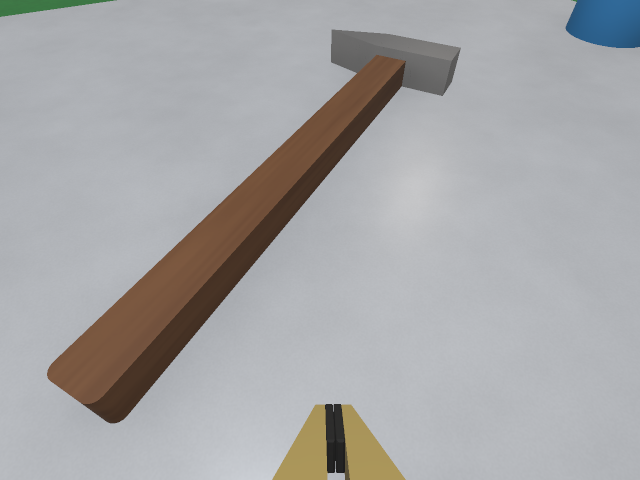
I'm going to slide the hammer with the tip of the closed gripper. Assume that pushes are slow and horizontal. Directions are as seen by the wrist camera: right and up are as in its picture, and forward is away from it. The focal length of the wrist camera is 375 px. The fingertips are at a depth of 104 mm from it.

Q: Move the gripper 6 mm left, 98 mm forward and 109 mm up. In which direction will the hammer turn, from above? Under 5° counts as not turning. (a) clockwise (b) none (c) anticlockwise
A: a

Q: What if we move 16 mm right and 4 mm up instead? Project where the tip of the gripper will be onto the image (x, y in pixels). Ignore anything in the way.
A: (390, 404)
